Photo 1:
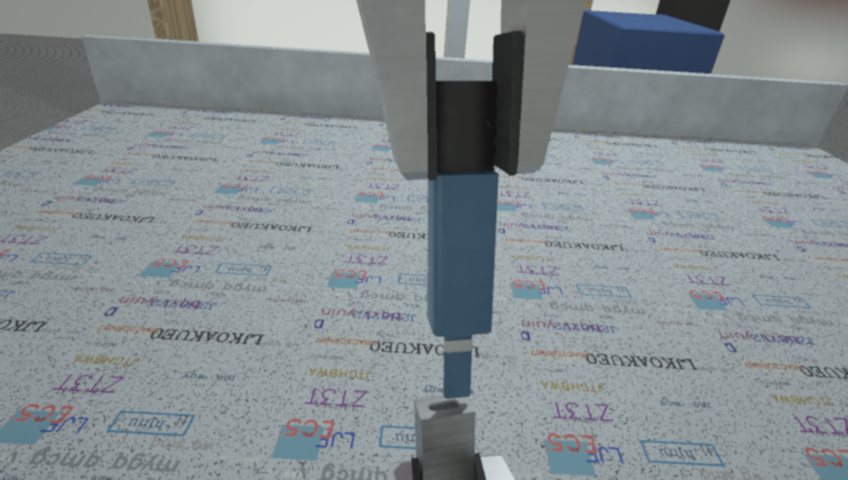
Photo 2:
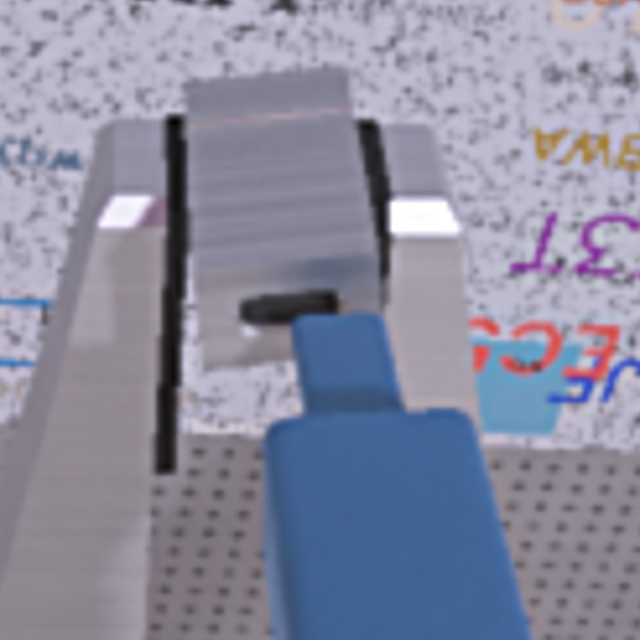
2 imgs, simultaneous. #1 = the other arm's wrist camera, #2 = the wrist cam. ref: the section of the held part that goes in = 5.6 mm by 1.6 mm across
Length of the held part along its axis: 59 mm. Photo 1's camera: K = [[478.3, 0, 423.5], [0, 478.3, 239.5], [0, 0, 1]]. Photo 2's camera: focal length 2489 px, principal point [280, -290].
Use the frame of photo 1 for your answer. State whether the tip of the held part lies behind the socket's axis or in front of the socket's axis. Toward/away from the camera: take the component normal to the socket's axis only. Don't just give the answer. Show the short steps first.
Photo 1: tip at [456, 395], socket at [444, 405]
Photo 2: tip at [338, 325], socket at [290, 312]
Let g be the gap along the axis, d the offset away from photo 1's camera, and s the offset to the right in photo 1
s ≈ 2.6 mm
In photo 1 it looks 1.8 mm out along the axis: 0.8 g + 0.6 d - 0.01 s = 1.8
In photo 2 it looks 1.1 mm out along the axis: 0.55 g - 0.81 d + 0.23 s = 1.1
Solving: g = 1.8 mm, d = 0.6 mm
Answer: behind

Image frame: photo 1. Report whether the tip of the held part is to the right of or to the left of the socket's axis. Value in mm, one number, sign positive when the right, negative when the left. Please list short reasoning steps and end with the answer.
Tip at [456, 395], socket at [444, 405]
Gap along the axis ≈ 1.8 mm
Pushed straight in, it lands at [456, 403]
Its miss has a component of 12.9 px to the right
Scale that way ≈ 5.04 px/mm
Offset = 12.9 / 5.04 = 2.6 mm
Answer: +2.6

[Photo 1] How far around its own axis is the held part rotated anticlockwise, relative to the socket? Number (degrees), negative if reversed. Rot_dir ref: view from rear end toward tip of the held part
-5

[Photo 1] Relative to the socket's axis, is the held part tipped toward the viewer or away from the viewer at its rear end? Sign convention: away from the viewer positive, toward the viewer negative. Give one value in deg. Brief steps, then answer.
If it were straight, the held part would be seen about 54° from end-on
It's seen about 55° from end-on
Its rear end leans 55 - 54 = 1° away from the viewer, so its tip points toward the viewer
Answer: +1

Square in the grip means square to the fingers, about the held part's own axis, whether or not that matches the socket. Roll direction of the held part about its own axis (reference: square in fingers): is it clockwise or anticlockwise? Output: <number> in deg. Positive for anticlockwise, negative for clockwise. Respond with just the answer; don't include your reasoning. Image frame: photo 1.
0

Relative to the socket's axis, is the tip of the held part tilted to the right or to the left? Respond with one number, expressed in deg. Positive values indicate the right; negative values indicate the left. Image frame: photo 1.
-1

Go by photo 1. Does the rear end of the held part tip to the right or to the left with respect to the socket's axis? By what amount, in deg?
1° right

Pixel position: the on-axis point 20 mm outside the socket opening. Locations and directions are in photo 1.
[443, 314]

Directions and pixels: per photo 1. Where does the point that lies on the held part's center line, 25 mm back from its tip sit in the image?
[459, 277]

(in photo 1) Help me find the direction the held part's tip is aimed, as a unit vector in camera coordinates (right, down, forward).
[0.00, 0.96, 0.28]

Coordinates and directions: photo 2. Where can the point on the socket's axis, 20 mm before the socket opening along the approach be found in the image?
[313, 534]

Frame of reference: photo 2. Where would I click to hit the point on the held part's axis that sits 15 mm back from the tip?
[367, 484]

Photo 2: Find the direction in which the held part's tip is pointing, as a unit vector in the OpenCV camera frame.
[-0.08, -0.31, 0.95]

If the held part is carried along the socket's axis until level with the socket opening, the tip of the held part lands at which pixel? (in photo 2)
[335, 308]
